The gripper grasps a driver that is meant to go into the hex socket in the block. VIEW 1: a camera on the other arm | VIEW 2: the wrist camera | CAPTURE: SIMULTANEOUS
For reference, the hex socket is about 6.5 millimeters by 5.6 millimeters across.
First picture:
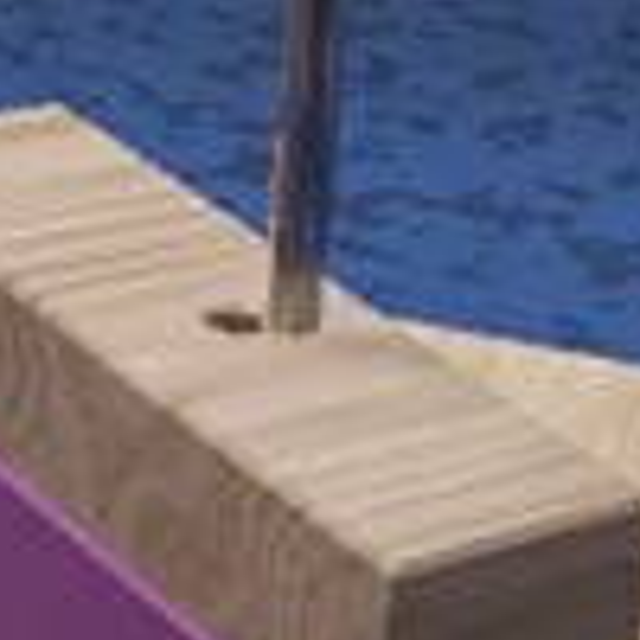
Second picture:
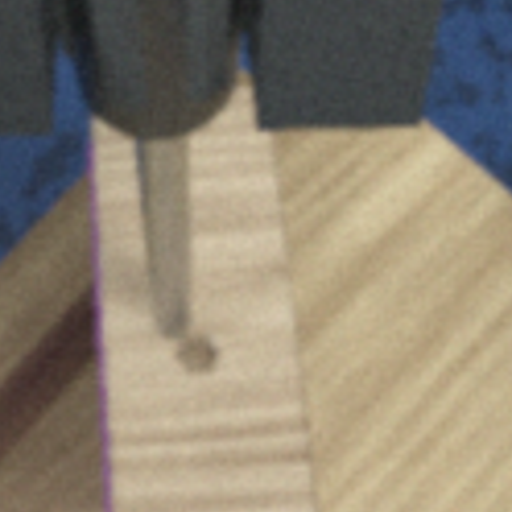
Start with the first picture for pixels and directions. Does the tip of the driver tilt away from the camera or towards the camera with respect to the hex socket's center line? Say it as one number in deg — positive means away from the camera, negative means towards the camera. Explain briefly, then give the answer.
If it were straight, the driver would be seen about 65° from end-on
It's seen about 70° from end-on
Its top leans 70 - 65 = 5° away from the camera, so its tip points towards the camera
=> -5
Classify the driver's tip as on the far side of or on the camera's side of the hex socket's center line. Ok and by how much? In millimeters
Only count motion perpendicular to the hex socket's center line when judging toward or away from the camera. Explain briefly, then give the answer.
The first picture: tip at (292, 326), hex socket at (235, 318)
The second picture: tip at (172, 325), hex socket at (198, 352)
Let g be the gap along the axis, d the offset away from the first picture's camera, and s the offset to the right in the first picture
s ≈ 5.7 mm
In the first picture it looks -0.3 mm out along the axis: 0.91 g + 0.41 d = -0.3
In the second picture it looks 3.8 mm out along the axis: 0.34 g - 0.84 d + 0.42 s = 3.8
Solving: g = 0.4 mm, d = -1.5 mm
=> camera's side, 1.5 mm
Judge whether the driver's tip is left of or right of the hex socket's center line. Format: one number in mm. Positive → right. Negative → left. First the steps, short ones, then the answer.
Tip at (292, 326), hex socket at (235, 318)
Gap along the axis ≈ 0.3 mm
Pushed straight in, it lands at (292, 329)
Its miss has a component of 58.3 px right
Scale that way ≈ 10.25 px/mm
Offset = 58.3 / 10.25 = 5.7 mm
=> 5.7
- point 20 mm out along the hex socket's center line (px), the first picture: (252, 129)
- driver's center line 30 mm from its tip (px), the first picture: (316, 30)
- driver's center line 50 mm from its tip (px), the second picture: (165, 200)
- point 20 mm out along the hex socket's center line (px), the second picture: (203, 303)
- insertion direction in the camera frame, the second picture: [0.04, 0.51, 0.86]
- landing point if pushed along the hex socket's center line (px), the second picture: (172, 326)
